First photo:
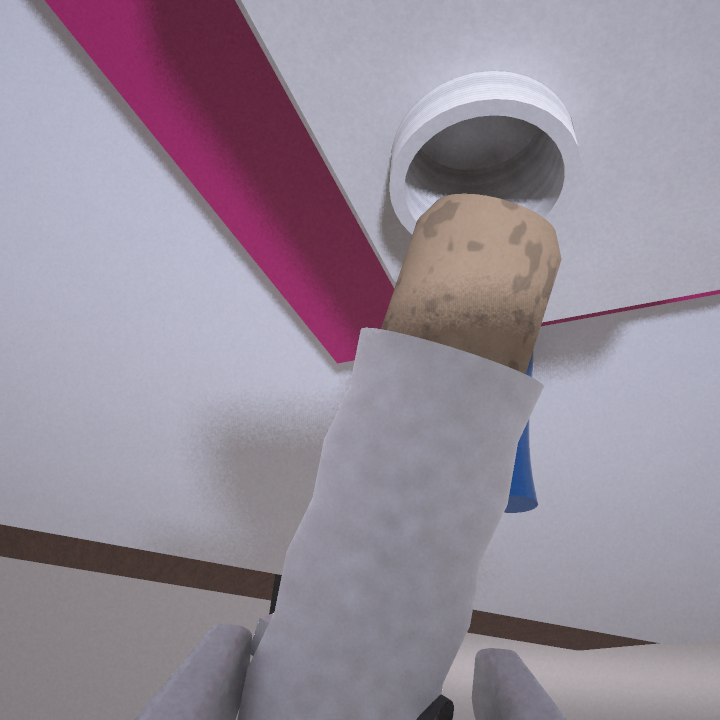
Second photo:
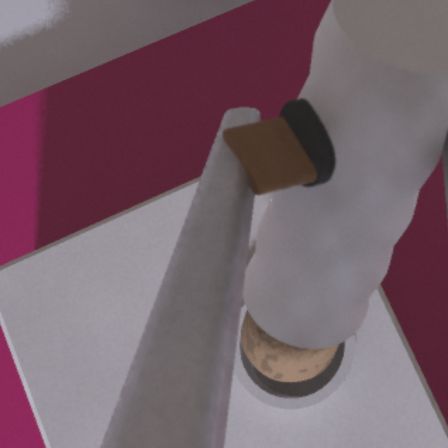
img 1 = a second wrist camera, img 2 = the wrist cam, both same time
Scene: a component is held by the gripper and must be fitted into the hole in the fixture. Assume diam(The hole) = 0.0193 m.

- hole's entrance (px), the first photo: [482, 188]
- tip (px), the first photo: [493, 223]
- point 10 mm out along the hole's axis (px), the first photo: [486, 245]
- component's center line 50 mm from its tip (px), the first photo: [357, 645]
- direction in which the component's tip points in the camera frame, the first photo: [0.32, -0.95, 0.06]
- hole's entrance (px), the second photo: [292, 343]
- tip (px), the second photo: [285, 345]
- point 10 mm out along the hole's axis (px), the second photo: [289, 342]
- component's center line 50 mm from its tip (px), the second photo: [357, 157]
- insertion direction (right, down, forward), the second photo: [-0.04, 0.27, 0.96]
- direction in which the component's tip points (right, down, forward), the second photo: [-0.27, 0.70, 0.66]
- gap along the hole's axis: 7 mm
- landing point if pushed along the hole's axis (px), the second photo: [288, 346]
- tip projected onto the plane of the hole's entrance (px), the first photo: [489, 185]
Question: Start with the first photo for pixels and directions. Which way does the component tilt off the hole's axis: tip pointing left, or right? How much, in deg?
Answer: right, 22°
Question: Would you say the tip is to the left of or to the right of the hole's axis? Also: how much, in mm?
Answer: right, 1 mm
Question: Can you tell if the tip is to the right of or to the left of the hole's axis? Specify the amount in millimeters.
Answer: right, 1 mm
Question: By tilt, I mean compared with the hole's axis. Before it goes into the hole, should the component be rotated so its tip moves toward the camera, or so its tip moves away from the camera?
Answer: It should be rotated so its tip moves away from the camera.
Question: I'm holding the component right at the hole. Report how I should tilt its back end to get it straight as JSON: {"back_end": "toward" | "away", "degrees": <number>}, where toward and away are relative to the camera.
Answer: {"back_end": "toward", "degrees": 26}
